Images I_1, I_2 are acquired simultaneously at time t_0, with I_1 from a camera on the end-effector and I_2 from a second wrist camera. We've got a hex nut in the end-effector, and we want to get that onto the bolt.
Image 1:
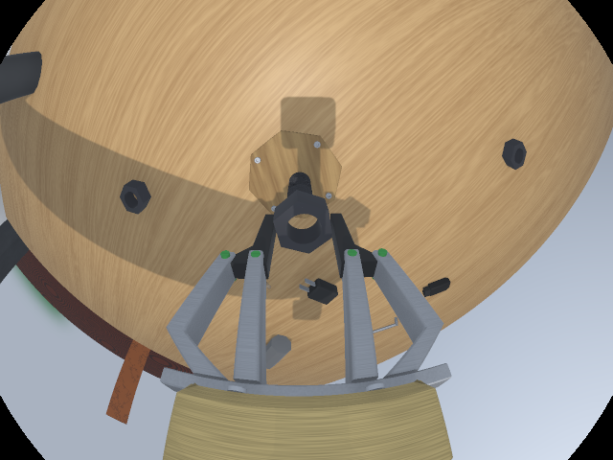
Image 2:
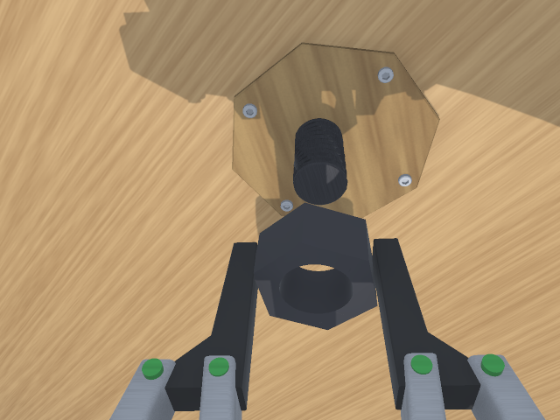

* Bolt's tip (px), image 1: [299, 196]
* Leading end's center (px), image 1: [302, 215]
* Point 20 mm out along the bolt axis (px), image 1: [300, 207]
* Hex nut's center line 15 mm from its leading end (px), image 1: [303, 227]
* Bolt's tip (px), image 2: [320, 185]
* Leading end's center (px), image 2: [317, 247]
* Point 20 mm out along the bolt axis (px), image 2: [321, 221]
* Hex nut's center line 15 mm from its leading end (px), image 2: [316, 284]
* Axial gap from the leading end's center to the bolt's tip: 32.0 mm
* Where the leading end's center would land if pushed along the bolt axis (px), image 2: [316, 186]
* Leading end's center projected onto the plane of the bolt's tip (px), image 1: [301, 195]
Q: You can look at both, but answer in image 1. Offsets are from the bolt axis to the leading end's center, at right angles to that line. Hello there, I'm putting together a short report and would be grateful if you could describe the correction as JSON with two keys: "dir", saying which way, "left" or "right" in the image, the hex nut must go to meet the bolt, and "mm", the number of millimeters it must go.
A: {"dir": "left", "mm": 1.4}
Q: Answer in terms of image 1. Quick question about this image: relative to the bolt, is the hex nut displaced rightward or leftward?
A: It's displaced rightward.
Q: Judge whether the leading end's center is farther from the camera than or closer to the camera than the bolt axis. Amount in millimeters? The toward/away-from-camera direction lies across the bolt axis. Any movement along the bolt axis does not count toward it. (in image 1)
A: Closer, 0.4 mm
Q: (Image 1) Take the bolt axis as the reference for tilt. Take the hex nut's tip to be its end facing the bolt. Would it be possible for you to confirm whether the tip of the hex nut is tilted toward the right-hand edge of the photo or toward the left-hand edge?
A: It is tilted toward the left-hand edge.
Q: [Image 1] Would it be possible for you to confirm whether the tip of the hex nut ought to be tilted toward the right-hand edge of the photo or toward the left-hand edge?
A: It ought to be tilted toward the right-hand edge.
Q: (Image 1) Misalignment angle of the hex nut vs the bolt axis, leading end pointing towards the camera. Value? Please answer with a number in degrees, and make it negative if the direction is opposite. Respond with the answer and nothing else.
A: 0
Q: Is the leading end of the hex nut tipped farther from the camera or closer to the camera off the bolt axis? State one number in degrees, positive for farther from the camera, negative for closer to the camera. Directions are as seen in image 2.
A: 0
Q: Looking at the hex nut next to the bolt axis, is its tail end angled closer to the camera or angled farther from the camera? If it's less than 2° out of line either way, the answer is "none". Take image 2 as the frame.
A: none
